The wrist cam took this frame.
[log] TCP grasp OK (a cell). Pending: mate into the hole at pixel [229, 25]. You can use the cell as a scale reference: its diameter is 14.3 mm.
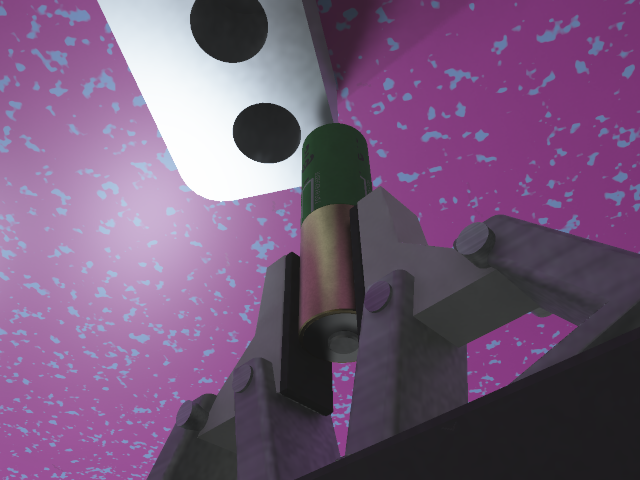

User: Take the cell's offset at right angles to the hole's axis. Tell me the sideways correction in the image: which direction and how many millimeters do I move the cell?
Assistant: Left, 24.6 mm

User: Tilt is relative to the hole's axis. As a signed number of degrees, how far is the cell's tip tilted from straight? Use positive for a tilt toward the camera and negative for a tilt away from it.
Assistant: +4.9°

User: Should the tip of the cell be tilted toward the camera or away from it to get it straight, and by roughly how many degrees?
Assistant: Away from the camera, 4.9°

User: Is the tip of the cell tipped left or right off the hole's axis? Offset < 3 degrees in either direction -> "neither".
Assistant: neither

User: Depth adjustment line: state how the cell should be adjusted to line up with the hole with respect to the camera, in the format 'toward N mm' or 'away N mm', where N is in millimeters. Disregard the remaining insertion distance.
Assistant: toward 21.5 mm

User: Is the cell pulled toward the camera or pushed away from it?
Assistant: pushed

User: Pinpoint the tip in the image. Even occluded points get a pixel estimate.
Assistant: [334, 149]

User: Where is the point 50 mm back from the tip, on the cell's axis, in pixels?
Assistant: [343, 339]

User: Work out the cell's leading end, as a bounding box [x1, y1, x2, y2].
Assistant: [302, 122, 367, 175]

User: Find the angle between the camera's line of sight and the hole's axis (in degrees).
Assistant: 21.1 degrees

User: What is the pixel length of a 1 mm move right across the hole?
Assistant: 5.1

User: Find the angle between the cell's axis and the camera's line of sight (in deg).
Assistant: 35.9 degrees

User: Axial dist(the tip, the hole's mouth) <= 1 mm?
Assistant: No

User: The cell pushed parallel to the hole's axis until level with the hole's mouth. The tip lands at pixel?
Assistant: [334, 135]

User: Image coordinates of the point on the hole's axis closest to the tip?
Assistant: [225, 37]

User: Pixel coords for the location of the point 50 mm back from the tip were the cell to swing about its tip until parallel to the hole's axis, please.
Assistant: [340, 320]
